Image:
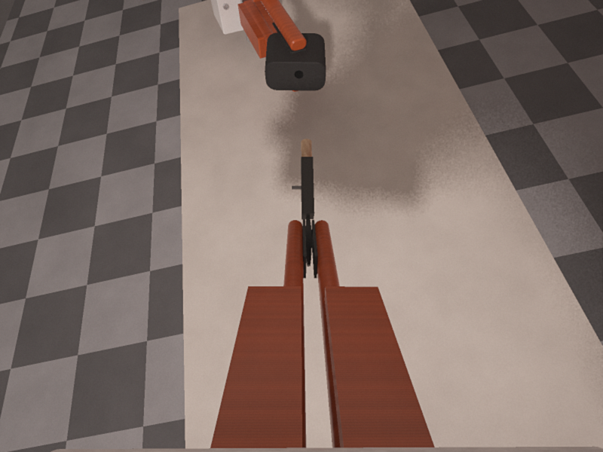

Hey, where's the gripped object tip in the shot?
x=306, y=141

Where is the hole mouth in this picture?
x=298, y=74

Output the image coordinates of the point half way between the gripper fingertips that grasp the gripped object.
x=308, y=229

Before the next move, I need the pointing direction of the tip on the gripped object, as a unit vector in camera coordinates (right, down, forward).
[-0.02, -0.96, 0.29]

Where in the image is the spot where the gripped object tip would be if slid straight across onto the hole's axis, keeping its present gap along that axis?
x=298, y=151

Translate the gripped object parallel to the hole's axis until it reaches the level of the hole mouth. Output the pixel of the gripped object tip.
x=305, y=63

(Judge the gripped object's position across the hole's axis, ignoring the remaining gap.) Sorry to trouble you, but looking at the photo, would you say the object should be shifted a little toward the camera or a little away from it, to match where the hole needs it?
away

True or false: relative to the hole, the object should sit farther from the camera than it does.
True

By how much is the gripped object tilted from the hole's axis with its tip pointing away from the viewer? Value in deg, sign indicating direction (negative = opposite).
-10

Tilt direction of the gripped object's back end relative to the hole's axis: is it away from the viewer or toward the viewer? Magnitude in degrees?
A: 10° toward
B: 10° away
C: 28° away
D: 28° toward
B

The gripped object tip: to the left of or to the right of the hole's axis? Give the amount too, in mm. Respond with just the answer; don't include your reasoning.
4.5 mm right
